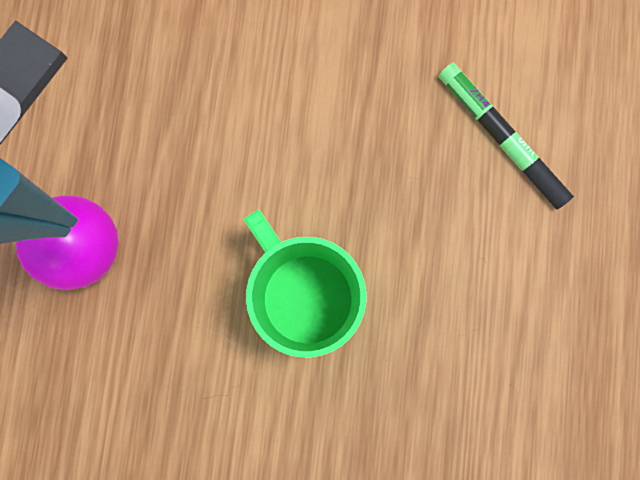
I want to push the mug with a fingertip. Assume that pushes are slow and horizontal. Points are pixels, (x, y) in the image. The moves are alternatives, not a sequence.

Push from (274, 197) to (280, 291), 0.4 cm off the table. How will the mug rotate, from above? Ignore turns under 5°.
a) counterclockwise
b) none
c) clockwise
a

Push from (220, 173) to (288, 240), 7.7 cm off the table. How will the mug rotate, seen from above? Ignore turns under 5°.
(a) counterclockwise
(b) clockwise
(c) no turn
b
